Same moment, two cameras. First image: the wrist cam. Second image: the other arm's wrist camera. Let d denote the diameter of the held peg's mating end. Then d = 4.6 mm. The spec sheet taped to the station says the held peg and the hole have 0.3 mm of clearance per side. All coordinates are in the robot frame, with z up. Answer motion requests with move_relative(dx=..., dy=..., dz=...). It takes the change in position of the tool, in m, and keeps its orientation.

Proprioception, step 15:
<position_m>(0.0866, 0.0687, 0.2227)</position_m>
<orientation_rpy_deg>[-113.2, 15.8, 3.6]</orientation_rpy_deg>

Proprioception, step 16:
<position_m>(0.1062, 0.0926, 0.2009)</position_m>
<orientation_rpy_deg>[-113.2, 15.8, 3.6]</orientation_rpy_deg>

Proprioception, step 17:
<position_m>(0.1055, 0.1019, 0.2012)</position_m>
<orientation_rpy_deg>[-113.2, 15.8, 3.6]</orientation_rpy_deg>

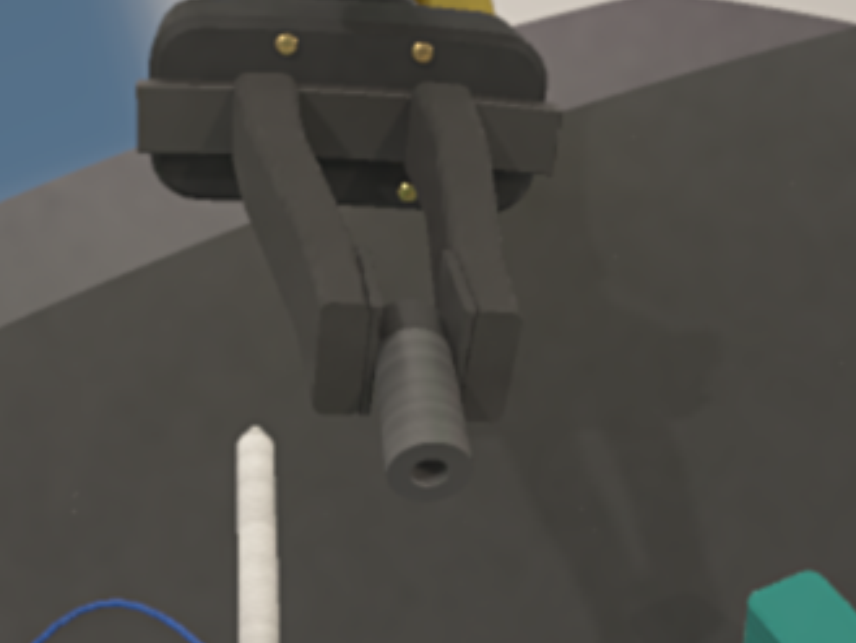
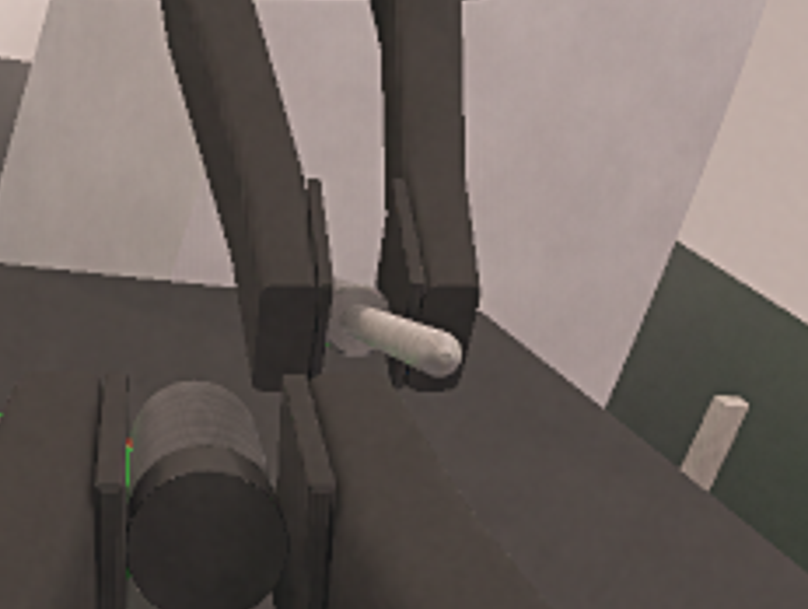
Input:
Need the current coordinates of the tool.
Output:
(0.1055, 0.1019, 0.2012)
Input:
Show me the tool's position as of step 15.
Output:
(0.0866, 0.0687, 0.2227)
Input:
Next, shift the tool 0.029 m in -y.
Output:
move_relative(dx=0.0000, dy=-0.0290, dz=0.0000)
